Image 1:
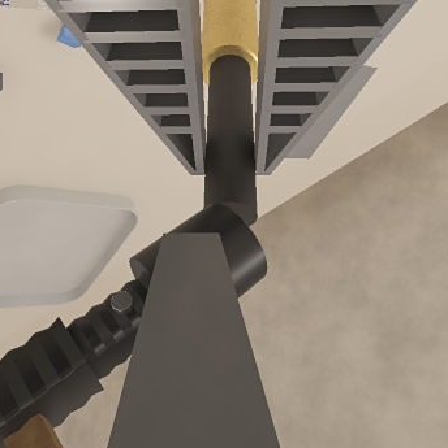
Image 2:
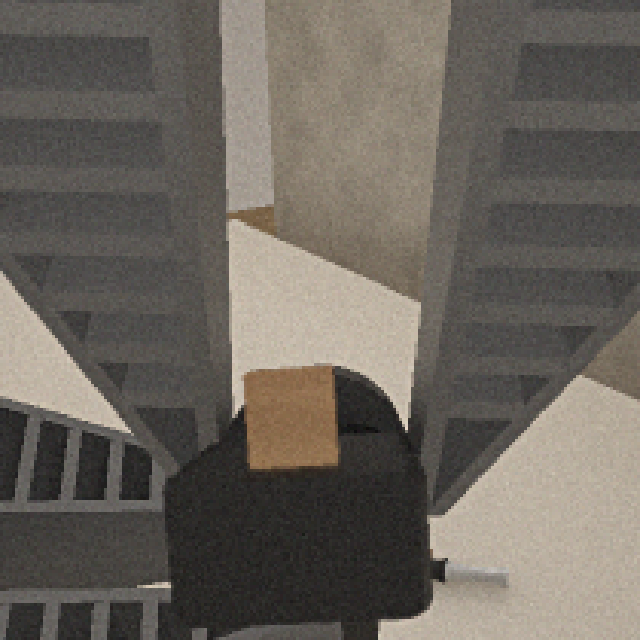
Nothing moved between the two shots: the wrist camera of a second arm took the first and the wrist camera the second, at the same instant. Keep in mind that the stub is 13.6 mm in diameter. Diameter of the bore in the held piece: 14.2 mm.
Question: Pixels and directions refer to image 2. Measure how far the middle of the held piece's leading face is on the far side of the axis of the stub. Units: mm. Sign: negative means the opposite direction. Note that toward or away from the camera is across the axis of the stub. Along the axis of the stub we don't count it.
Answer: 1
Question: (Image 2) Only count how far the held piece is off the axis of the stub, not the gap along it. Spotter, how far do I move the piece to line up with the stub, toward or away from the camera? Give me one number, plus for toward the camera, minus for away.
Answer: +1 mm
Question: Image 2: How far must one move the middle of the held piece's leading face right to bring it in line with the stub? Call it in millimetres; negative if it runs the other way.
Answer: 2
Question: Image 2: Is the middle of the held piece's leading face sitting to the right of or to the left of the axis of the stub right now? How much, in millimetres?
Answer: Left, 2 mm
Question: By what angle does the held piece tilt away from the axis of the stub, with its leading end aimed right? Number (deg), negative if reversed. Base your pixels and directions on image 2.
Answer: 1
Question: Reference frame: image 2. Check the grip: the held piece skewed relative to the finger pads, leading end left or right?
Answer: Right
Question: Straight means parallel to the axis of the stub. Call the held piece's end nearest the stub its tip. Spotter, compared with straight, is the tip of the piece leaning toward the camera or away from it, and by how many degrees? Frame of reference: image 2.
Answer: Away from the camera, 48°
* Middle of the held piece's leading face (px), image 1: (236, 240)
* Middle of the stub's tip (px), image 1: (230, 216)
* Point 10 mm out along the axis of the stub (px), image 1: (230, 253)
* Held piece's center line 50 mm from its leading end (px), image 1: (37, 388)
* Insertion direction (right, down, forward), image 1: [0.04, -0.79, 0.61]
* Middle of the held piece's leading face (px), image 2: (322, 445)
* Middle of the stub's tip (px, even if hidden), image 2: (339, 490)
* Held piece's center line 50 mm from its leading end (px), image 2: (303, 518)
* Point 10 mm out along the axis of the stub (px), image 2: (340, 440)
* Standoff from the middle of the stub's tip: 8 mm
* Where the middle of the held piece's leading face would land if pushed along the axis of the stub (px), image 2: (322, 483)
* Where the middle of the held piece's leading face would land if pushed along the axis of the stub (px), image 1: (235, 212)
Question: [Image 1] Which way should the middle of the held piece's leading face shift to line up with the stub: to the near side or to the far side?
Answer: Far side
